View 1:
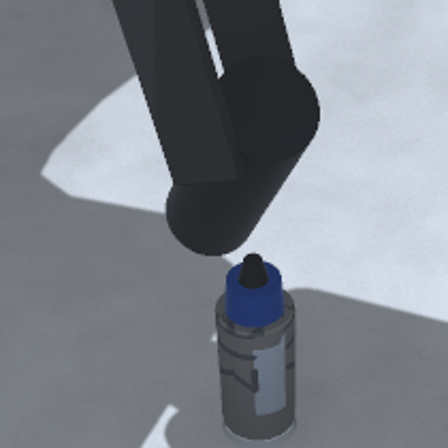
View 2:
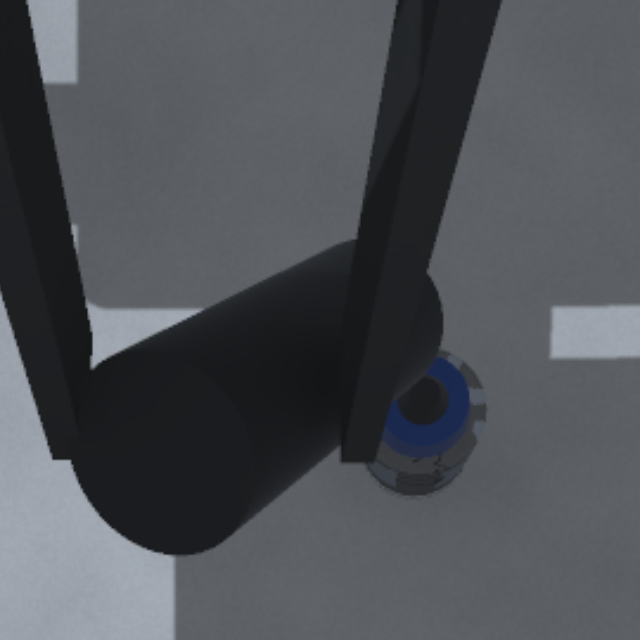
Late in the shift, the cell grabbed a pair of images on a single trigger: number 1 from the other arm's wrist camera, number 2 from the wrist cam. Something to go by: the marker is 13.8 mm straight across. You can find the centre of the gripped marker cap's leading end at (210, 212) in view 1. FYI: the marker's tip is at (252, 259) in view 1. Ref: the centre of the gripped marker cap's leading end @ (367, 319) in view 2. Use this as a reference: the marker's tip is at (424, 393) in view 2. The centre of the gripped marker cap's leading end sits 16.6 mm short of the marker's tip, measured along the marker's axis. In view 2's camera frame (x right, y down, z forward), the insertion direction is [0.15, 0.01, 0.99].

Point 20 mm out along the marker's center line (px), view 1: (249, 184)
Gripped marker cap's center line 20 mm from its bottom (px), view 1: (230, 175)
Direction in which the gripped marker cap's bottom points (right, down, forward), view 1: [-0.19, 0.14, 0.97]
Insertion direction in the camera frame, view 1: [0.06, 0.62, 0.78]
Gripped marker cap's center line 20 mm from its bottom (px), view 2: (297, 365)
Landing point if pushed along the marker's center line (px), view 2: (368, 348)
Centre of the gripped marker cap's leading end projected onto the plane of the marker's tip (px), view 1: (214, 273)
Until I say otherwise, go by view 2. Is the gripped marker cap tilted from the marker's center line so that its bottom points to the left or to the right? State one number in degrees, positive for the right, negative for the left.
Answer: 20.9
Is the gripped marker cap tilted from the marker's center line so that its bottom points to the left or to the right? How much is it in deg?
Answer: 20.9° right
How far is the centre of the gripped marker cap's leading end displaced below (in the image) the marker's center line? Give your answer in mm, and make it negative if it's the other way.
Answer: -6.1
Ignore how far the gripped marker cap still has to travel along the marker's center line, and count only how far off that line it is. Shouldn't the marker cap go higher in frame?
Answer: No
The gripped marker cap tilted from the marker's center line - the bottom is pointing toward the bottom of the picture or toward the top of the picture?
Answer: Up
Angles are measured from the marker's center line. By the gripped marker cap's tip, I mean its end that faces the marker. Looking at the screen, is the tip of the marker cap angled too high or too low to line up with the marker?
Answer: Too high
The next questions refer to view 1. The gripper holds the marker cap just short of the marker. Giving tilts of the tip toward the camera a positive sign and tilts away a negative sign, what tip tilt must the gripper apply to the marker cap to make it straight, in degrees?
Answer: +31.0°
